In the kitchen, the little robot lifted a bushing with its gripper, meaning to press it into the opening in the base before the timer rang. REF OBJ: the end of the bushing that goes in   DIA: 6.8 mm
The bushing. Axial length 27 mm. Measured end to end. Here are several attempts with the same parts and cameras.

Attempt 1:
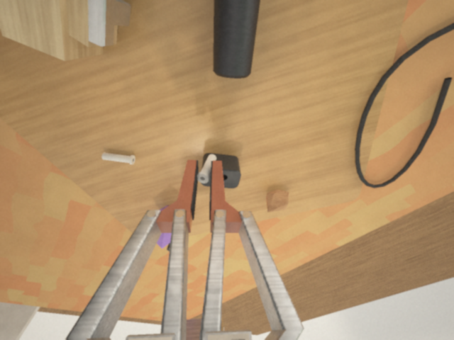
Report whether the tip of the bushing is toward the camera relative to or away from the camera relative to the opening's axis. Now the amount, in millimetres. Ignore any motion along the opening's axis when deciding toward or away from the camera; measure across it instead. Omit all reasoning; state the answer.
toward, 25.1 mm
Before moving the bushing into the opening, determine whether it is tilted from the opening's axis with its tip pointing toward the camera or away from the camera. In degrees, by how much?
toward, 1°
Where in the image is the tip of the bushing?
[212, 157]
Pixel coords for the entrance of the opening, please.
[224, 177]
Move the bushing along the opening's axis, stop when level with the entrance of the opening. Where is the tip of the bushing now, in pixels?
[212, 155]

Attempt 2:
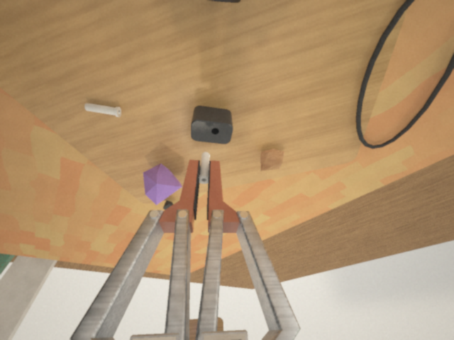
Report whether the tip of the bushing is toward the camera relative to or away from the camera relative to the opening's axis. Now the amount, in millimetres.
away, 7.7 mm
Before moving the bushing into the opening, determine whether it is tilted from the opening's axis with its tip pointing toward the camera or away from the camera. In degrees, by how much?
0°
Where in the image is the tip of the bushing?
[205, 155]
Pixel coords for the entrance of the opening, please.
[215, 131]
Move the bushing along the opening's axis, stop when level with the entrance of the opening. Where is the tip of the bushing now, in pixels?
[207, 137]
